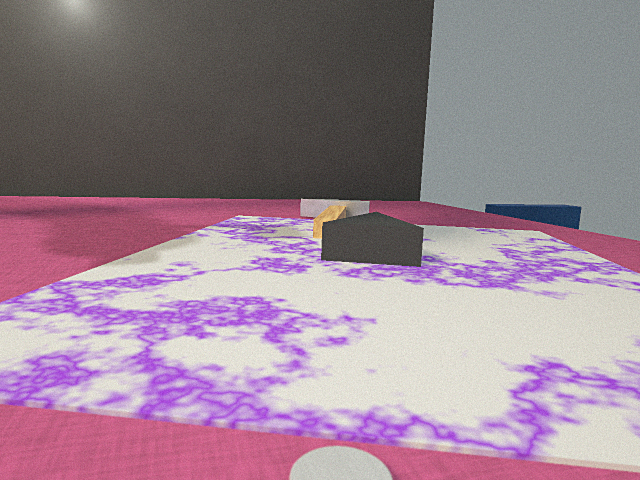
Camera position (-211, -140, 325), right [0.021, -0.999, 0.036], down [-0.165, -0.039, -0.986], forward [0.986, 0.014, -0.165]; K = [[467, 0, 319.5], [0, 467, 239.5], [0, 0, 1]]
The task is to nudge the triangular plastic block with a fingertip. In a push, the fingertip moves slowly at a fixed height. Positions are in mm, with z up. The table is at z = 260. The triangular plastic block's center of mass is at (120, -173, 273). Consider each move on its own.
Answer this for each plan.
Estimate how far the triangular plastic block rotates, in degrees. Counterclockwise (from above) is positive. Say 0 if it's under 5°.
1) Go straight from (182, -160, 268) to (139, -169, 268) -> -22
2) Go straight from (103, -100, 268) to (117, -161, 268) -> 25
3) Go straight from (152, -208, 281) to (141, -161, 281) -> 42
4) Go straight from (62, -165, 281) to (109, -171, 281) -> 0
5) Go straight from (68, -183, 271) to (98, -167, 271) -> -10
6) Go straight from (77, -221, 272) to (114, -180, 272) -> -24
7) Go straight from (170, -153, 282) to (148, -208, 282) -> -48
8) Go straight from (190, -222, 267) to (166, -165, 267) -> 29
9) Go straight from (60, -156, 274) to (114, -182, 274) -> 19
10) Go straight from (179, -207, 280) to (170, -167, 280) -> 23
